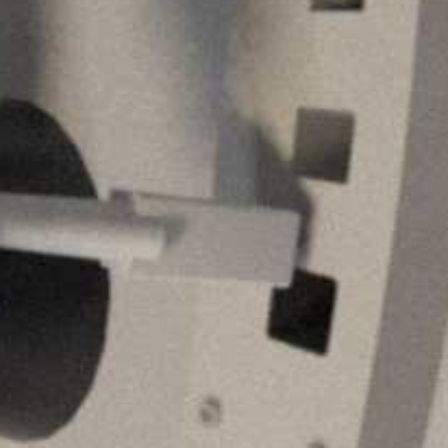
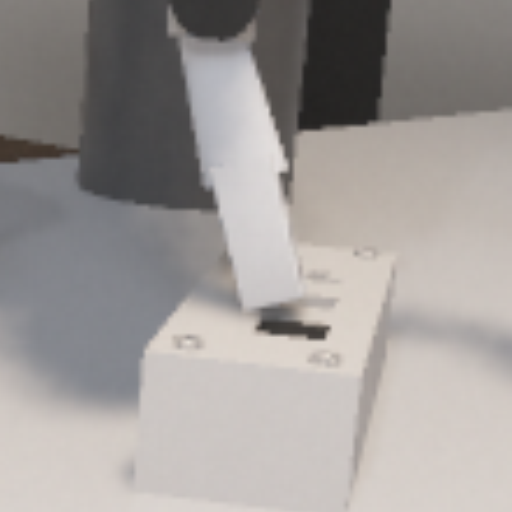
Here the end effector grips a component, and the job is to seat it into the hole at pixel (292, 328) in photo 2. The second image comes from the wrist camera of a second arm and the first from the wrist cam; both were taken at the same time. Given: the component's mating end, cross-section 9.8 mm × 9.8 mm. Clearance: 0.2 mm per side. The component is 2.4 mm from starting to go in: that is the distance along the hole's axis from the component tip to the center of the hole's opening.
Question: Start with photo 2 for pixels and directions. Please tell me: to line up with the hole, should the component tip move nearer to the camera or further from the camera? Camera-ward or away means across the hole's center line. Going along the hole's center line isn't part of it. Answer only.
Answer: Nearer

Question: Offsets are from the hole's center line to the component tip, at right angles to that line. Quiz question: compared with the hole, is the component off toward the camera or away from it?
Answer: Away from it

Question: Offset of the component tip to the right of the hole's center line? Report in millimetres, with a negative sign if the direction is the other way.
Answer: -3

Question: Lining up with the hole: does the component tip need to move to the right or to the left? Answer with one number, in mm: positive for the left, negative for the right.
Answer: -3
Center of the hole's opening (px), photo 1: [300, 309]
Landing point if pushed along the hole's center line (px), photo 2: [274, 315]
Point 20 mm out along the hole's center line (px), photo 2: [305, 200]
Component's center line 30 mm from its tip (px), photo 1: [61, 225]
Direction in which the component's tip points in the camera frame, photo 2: [0.24, 0.96, 0.15]
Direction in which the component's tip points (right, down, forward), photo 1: [0.91, 0.10, 0.40]
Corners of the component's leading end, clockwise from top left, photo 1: [263, 207], [300, 214], [290, 285], [253, 273]
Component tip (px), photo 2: [275, 300]

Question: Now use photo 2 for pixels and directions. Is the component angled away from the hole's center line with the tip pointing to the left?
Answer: No

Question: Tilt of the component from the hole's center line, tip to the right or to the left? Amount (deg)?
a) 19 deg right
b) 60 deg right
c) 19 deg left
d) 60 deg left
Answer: a
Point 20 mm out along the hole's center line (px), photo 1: [198, 325]

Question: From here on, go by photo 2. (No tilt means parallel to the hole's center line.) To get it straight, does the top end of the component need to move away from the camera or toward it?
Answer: Toward

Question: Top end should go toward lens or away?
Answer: toward
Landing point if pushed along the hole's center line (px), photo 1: [287, 244]
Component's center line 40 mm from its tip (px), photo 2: [215, 51]
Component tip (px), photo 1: [276, 245]
